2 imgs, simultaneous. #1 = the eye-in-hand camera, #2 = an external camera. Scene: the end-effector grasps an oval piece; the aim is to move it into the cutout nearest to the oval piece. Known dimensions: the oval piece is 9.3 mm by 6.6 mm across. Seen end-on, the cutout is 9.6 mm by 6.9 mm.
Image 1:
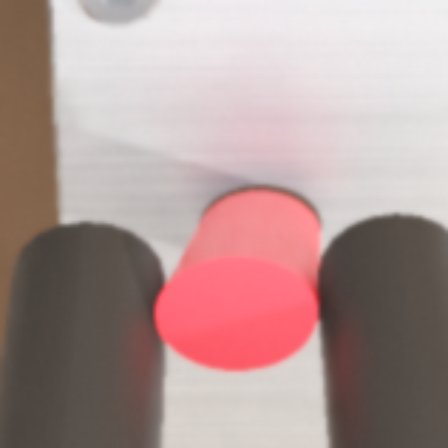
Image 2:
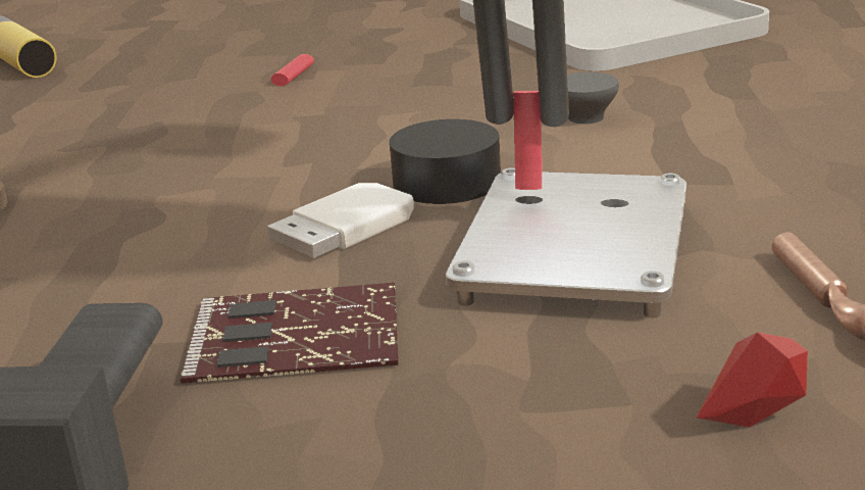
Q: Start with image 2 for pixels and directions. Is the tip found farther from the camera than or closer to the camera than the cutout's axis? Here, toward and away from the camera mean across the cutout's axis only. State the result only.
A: farther
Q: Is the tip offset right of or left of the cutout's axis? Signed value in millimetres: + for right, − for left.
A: 0
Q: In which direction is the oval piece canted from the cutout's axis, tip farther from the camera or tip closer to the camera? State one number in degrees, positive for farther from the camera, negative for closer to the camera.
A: -13.1
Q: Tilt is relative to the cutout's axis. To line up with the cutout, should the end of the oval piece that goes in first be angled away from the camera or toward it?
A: away
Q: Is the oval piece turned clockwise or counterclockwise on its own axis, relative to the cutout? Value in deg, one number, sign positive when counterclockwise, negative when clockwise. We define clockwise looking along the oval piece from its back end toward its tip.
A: 0.0
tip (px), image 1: (259, 234)
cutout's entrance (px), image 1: (260, 226)
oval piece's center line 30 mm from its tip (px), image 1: (239, 305)
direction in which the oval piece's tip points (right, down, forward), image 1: [-0.01, -0.06, 1.00]
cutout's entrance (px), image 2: (529, 199)
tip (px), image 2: (528, 188)
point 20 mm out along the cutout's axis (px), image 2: (527, 144)
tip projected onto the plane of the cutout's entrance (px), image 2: (529, 198)
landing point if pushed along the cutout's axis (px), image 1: (259, 216)
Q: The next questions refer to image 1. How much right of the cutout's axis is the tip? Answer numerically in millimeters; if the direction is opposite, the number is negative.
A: 0
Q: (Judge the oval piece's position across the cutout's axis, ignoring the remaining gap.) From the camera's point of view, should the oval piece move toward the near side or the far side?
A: Toward the far side.
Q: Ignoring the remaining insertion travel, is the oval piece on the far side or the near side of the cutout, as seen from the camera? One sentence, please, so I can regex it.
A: It is on the near side.
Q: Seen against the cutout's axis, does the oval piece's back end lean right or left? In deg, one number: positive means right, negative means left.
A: -2.0
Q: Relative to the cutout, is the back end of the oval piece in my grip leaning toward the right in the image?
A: No
